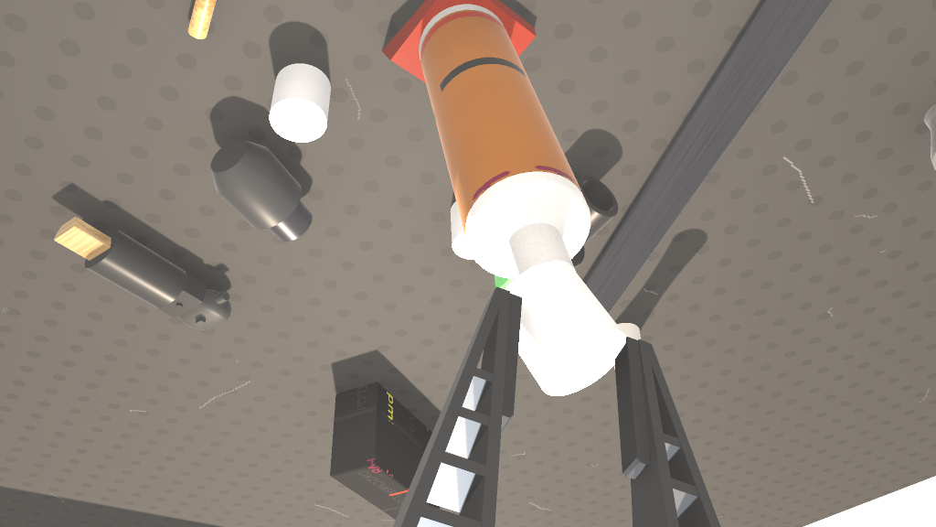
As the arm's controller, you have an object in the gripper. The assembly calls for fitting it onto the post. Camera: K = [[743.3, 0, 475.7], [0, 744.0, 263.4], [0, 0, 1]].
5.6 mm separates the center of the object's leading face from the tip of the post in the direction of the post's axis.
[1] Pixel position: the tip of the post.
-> [548, 282]

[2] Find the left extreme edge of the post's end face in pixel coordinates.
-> [519, 292]

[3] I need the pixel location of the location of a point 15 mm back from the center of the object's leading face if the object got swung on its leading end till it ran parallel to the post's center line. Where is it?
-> [555, 356]

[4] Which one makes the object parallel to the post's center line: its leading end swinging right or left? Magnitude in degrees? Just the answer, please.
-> right, 14°

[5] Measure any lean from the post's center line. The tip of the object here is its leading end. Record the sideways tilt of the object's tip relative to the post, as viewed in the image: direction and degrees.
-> Left, 14°

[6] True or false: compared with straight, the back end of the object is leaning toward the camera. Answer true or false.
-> false

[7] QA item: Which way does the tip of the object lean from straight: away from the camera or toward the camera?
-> The tip leans 9° toward the camera.

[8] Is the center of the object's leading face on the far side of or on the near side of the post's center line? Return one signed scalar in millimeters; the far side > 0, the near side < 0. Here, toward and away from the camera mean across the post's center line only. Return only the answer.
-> -4

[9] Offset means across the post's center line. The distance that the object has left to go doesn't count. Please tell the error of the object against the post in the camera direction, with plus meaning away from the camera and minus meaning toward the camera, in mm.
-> -4 mm

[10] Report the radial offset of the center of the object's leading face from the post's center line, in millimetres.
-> 5 mm
